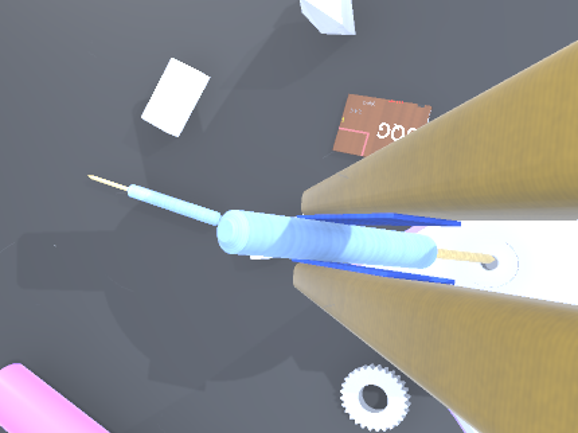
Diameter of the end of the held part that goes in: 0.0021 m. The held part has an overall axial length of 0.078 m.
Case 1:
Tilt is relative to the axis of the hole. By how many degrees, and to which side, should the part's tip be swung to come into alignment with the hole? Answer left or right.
23 degrees, left
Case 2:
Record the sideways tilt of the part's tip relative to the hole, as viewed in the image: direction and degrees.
Right, 23°
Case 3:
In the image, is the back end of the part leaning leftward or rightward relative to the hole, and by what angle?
Leftward, 23°
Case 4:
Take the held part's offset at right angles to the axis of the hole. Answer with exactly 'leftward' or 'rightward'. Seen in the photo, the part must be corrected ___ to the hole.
leftward
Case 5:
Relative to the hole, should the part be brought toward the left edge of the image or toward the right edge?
It should be brought toward the left edge.
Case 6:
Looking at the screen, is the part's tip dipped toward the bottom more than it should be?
Yes
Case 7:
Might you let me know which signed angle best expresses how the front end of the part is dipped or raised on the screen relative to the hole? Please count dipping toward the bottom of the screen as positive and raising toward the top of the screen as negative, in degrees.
+2°
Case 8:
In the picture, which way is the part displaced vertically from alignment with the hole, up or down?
Up
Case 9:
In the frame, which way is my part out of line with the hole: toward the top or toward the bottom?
top
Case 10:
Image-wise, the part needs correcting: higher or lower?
Lower
